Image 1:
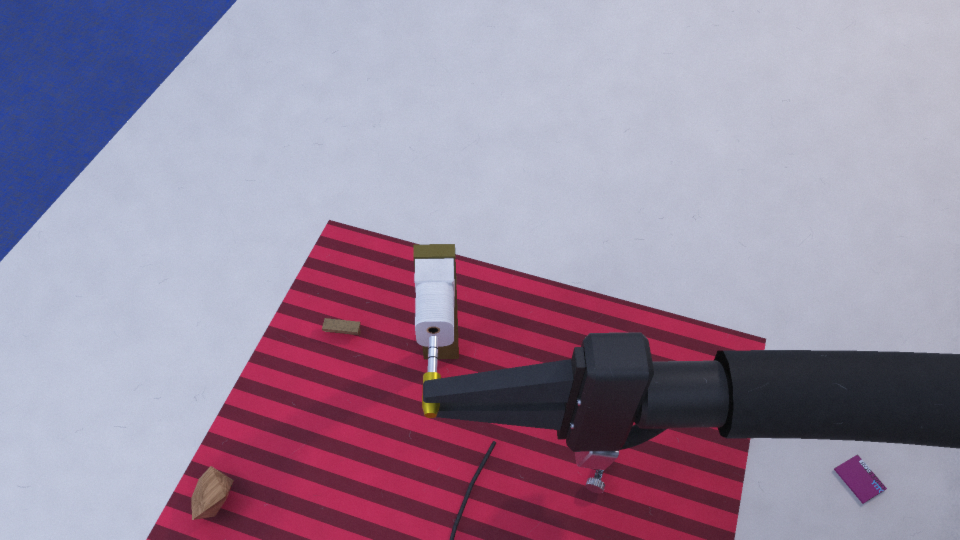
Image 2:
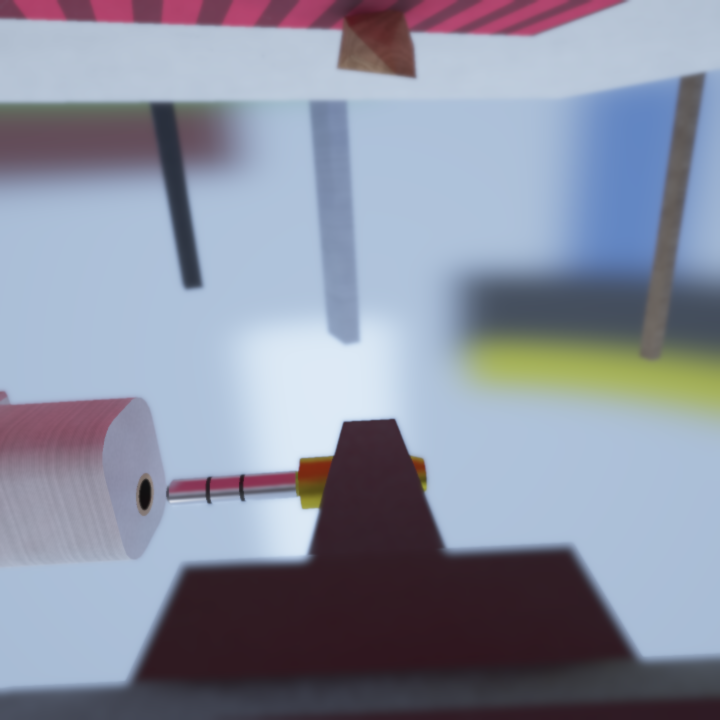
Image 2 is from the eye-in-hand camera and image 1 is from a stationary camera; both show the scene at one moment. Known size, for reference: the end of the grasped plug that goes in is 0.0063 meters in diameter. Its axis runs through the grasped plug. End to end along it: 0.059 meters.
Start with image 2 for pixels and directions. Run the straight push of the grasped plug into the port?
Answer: Yes. It's lined up and straight, so push it straight in.
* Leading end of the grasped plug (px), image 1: (433, 337)
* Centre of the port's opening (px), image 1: (433, 330)
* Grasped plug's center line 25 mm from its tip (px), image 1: (432, 369)
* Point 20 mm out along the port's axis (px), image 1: (433, 355)
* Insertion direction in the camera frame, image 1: [-0.02, -0.81, 0.59]
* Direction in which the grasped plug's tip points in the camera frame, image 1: [0.00, -0.81, 0.59]
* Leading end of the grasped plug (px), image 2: (169, 493)
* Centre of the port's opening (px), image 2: (145, 494)
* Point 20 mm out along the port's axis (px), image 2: (232, 489)
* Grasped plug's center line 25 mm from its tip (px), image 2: (279, 485)
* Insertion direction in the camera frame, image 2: [-1.00, 0.06, 0.00]
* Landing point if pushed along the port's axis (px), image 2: (144, 494)
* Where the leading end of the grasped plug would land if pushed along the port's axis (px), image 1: (433, 330)
